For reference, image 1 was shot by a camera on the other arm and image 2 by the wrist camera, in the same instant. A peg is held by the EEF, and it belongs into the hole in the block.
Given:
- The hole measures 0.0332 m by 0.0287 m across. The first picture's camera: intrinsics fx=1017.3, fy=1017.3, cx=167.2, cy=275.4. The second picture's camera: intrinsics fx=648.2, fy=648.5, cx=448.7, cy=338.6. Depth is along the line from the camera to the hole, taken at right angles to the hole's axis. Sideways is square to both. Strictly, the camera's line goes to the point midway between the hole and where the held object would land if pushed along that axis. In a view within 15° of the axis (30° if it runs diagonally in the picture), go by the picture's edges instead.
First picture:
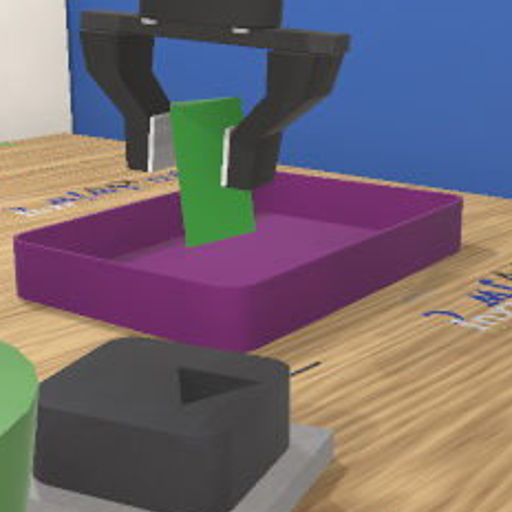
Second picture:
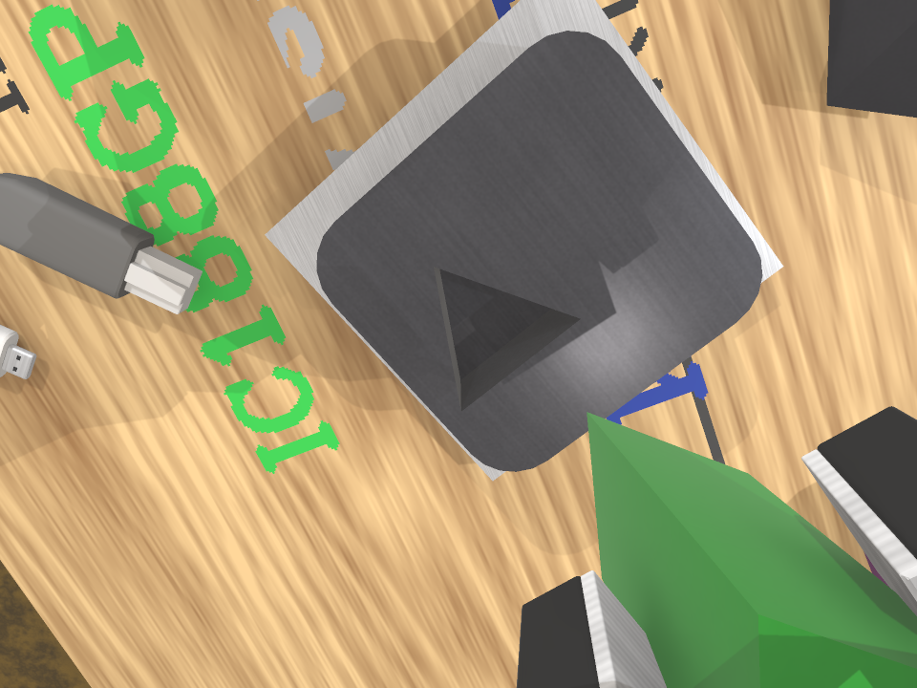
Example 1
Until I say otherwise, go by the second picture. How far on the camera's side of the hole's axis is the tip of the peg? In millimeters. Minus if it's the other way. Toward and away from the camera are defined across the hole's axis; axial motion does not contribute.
-18.0
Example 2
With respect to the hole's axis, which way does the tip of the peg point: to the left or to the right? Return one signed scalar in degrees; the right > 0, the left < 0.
-6.0
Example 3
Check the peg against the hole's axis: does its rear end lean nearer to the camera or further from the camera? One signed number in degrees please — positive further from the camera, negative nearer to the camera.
-2.4
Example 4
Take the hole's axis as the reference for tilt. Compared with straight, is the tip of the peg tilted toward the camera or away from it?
The tip is tilted 2.4° away from the camera.
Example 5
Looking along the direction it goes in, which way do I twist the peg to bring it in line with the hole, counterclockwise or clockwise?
Twist it 2.8° counterclockwise.
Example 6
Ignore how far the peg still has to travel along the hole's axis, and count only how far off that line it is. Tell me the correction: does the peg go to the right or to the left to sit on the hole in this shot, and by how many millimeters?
To the left, 15.5 millimeters
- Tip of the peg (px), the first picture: [209, 236]
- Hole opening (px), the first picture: [207, 384]
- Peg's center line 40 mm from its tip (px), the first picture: [196, 122]
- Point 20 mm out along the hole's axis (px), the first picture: [206, 328]
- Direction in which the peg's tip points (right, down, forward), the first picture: [0.13, 0.96, 0.24]
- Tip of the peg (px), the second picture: [646, 489]
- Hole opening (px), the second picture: [491, 334]
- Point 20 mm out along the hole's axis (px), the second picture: [497, 365]
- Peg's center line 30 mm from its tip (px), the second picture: [749, 615]
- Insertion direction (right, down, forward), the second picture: [0.01, -0.30, 0.96]
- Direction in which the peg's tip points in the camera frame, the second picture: [-0.07, -0.22, 0.97]
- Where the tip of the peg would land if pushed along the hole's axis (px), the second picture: [587, 381]
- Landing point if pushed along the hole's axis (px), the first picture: [211, 358]
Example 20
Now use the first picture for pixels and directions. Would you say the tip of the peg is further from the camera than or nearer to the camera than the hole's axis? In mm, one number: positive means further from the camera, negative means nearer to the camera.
23.7
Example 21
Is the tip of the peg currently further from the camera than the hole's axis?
Yes
